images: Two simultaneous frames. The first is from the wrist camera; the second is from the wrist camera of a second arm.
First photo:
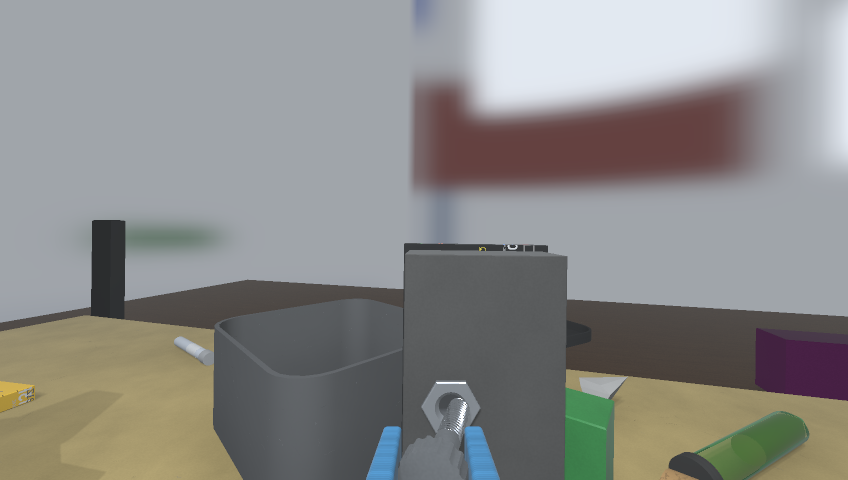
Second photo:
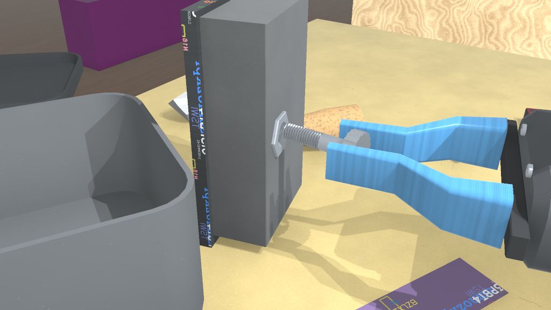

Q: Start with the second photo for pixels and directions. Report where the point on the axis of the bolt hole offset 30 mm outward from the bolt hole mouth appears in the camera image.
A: (345, 144)

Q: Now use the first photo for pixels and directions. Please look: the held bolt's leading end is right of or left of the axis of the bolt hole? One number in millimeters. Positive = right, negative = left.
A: 3.0

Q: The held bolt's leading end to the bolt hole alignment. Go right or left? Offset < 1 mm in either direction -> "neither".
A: left

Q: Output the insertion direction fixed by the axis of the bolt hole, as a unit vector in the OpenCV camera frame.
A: [0.00, 0.00, 1.00]

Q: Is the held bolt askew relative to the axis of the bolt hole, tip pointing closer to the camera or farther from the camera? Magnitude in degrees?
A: 2 degrees farther

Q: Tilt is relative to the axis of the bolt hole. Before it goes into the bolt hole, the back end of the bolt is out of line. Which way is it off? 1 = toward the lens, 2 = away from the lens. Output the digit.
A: 1

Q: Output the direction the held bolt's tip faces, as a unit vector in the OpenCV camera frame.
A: [0.27, 0.01, 0.96]

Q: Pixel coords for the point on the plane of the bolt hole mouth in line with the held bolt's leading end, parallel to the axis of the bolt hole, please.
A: (459, 406)

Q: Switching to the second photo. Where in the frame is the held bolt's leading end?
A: (286, 130)

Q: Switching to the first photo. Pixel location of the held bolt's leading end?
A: (459, 408)

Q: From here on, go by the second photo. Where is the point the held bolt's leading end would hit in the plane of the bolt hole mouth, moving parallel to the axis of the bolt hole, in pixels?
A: (284, 130)

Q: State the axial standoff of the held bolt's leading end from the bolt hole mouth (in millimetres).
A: 1.1

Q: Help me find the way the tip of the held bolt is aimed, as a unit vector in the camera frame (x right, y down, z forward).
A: [-0.83, -0.28, 0.49]

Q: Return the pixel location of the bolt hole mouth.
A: (282, 134)

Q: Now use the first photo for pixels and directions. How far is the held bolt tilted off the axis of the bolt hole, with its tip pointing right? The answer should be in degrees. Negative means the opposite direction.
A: 15

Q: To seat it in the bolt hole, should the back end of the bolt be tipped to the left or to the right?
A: right

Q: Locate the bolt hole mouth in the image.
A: (450, 408)

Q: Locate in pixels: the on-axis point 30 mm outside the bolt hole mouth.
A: (457, 469)

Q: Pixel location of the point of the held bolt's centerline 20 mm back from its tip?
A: (446, 443)

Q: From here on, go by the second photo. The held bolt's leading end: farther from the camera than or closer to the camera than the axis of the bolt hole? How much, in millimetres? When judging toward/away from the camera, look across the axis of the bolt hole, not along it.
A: 2.3 mm farther
